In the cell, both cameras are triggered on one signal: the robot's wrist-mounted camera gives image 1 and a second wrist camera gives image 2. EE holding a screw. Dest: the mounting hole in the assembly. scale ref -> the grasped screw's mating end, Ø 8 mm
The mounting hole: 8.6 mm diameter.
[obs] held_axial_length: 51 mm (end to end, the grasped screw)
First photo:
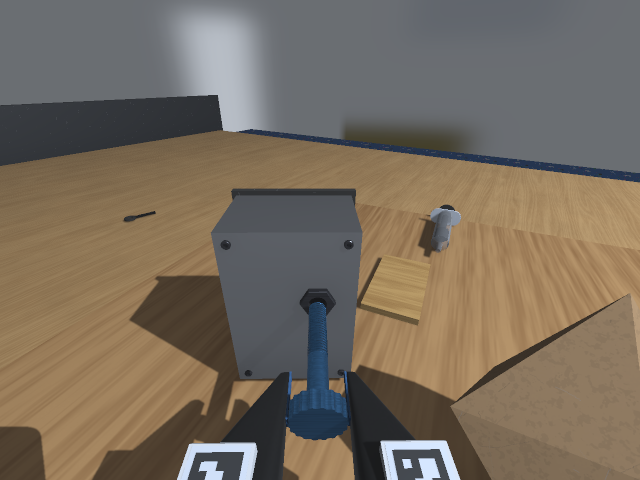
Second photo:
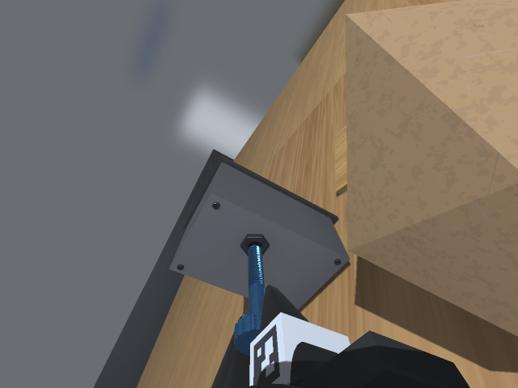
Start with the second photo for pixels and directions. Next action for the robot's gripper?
It's lined up and straight, so guide it straight in.
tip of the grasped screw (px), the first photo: [317, 308]
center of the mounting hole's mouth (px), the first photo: [317, 304]
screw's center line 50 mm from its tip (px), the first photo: [318, 422]
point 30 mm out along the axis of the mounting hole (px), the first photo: [318, 359]
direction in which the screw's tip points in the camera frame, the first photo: [-0.01, -0.52, 0.86]
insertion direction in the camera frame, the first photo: [-0.01, -0.48, 0.87]
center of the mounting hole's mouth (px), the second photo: [254, 247]
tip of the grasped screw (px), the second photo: [254, 250]
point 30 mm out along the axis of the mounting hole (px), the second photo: [254, 291]
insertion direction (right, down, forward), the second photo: [-0.01, -0.48, 0.87]
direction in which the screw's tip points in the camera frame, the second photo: [-0.05, -0.50, 0.87]
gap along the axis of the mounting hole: 2.1 mm
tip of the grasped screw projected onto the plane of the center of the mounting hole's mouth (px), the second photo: [254, 247]
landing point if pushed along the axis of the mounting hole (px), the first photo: [317, 305]
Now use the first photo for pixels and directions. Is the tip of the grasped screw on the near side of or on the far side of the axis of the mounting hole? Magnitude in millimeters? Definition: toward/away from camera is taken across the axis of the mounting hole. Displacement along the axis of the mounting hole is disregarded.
far side, 0.1 mm
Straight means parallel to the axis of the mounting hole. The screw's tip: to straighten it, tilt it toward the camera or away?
Away, by 2°.
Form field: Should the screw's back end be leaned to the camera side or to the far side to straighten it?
The back end should be leaned 2° to the camera side.
